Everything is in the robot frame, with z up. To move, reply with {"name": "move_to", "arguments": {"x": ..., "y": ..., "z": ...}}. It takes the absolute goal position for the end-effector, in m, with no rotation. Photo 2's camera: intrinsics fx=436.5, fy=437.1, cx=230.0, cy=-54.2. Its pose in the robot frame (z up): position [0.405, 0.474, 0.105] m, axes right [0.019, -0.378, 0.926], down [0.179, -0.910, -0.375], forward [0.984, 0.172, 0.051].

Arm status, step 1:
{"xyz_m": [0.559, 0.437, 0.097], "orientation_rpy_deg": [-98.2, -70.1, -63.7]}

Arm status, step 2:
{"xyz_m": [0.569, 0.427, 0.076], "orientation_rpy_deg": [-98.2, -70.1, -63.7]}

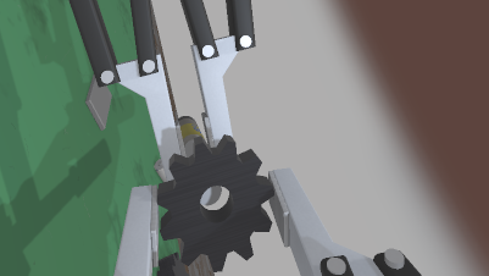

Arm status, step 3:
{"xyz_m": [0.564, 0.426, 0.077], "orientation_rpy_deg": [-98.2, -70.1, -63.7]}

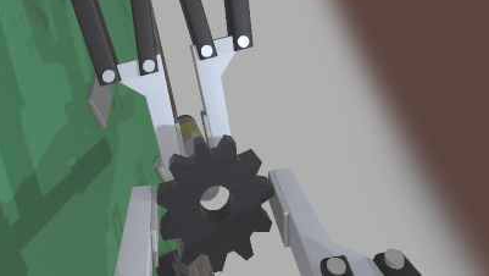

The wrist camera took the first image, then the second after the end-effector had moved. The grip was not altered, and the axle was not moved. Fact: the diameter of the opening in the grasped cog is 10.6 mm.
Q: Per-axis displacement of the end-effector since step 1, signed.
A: [0.005, -0.011, -0.020]
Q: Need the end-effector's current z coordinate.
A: 0.077 m
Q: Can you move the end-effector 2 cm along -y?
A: {"name": "move_to", "arguments": {"x": 0.564, "y": 0.406, "z": 0.077}}
